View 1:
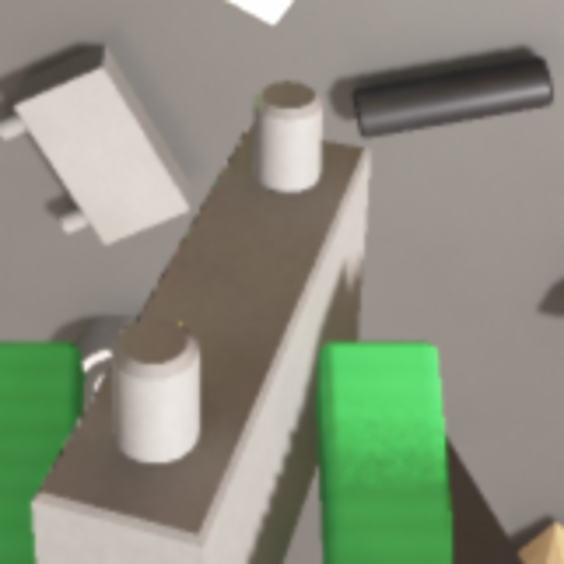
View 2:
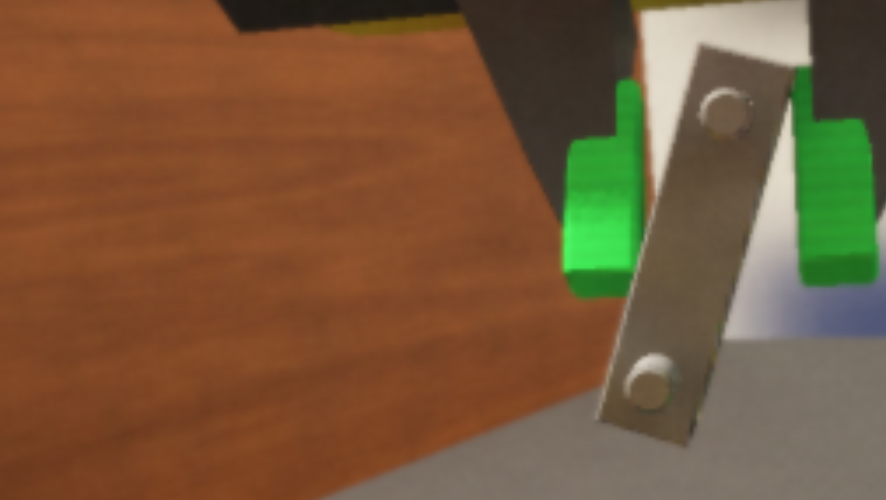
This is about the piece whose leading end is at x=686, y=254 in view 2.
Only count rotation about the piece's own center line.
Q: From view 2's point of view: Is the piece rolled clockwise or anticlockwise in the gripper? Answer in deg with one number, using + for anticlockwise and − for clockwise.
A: -19
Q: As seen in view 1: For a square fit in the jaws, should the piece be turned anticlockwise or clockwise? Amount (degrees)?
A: Anticlockwise, 19 degrees
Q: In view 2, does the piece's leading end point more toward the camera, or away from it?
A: Toward
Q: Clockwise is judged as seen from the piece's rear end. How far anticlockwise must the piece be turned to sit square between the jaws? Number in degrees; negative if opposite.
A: -19
